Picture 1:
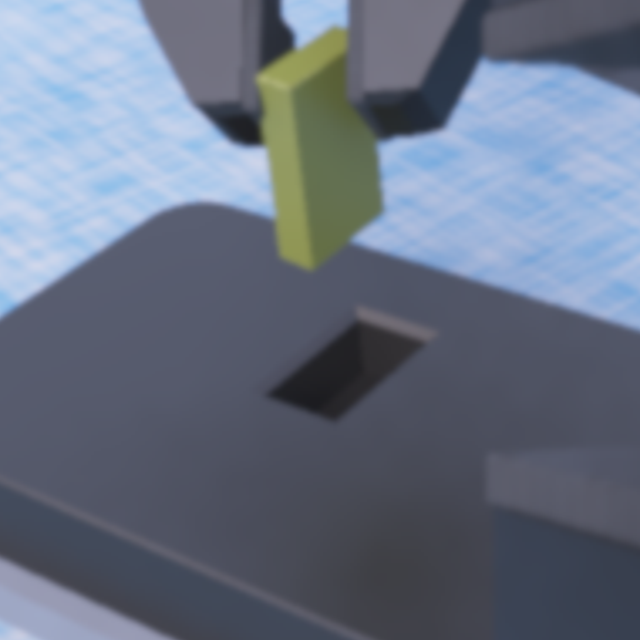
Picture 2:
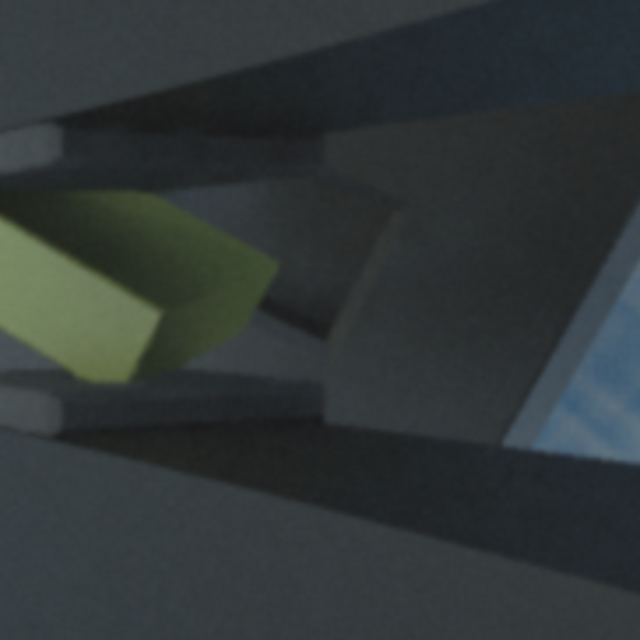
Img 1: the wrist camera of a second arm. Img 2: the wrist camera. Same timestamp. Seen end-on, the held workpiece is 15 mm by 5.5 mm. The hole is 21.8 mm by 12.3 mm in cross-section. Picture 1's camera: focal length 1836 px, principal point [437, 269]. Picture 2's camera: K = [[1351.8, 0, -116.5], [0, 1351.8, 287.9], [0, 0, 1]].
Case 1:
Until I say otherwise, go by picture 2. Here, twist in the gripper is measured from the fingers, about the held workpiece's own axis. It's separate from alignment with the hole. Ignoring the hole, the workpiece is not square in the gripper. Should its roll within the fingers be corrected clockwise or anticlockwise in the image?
Anticlockwise
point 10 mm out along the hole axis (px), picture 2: [218, 229]
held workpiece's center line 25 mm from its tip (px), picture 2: [40, 282]
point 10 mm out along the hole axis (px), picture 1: [339, 300]
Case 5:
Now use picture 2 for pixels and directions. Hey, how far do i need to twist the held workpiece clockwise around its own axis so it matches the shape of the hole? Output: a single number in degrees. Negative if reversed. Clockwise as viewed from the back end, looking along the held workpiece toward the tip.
-3
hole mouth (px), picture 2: [237, 223]
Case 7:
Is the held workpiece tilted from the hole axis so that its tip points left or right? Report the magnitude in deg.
right, 5 deg
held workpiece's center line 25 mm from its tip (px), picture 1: [314, 72]
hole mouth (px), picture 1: [346, 361]
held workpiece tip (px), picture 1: [333, 235]
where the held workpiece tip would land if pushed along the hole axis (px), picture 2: [217, 230]
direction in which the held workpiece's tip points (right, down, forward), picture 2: [0.47, -0.11, 0.87]
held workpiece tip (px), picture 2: [169, 245]
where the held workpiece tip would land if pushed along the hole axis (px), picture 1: [348, 368]
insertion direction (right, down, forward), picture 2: [0.39, -0.09, 0.92]
